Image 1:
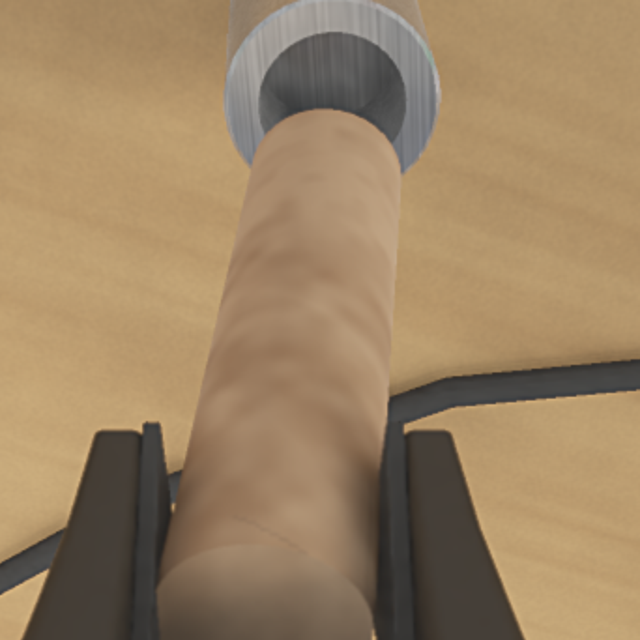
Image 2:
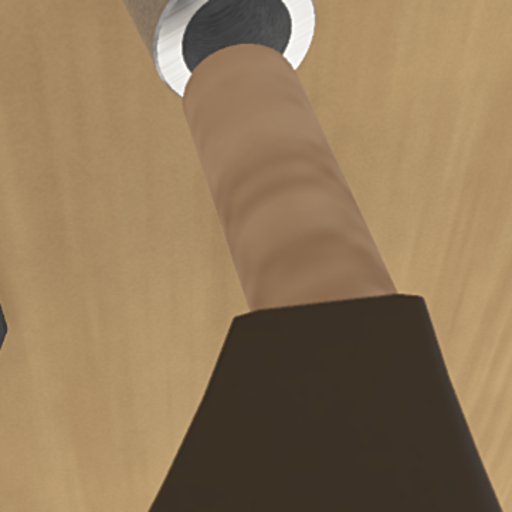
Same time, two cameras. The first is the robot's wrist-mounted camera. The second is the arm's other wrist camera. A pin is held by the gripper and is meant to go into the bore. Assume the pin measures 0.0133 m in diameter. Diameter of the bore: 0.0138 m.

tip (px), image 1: (325, 178)
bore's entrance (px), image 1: (332, 105)
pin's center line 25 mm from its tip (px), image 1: (301, 345)
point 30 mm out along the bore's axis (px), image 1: (347, 254)
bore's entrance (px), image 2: (237, 39)
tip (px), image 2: (241, 96)
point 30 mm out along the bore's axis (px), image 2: (339, 213)
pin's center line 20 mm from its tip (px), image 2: (287, 213)
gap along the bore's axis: 9.7 mm
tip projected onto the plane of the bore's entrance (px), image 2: (212, 44)
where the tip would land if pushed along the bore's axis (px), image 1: (322, 135)
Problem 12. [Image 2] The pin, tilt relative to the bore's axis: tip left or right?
right
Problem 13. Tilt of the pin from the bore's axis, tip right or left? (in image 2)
right
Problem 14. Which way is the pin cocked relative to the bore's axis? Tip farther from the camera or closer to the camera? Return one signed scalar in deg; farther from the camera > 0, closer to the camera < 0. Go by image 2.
6.5
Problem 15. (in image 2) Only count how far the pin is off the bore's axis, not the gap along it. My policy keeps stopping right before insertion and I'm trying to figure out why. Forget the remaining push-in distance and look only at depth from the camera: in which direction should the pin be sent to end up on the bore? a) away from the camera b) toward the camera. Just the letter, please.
a
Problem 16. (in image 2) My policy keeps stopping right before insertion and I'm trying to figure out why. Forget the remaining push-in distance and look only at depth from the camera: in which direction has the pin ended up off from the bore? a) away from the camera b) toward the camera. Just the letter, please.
b
